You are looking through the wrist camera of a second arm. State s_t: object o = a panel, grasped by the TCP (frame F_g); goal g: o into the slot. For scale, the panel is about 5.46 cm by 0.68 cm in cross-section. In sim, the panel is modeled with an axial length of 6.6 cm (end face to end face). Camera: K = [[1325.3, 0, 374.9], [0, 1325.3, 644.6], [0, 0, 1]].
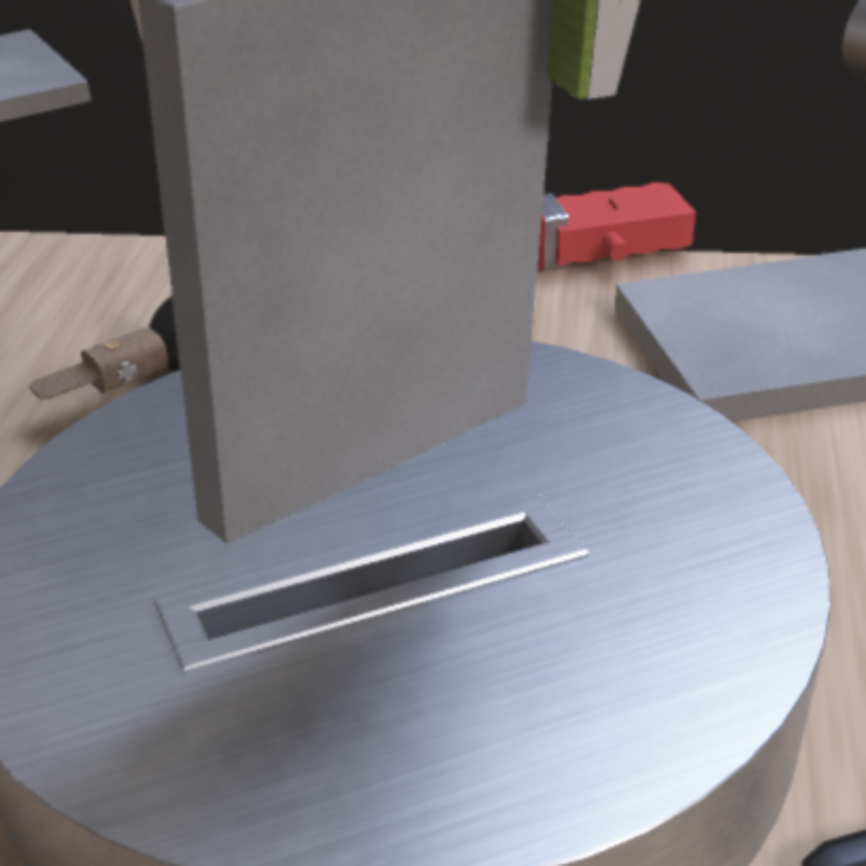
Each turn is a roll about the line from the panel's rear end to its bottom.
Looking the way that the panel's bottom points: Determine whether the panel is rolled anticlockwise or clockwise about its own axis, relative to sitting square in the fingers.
Anticlockwise
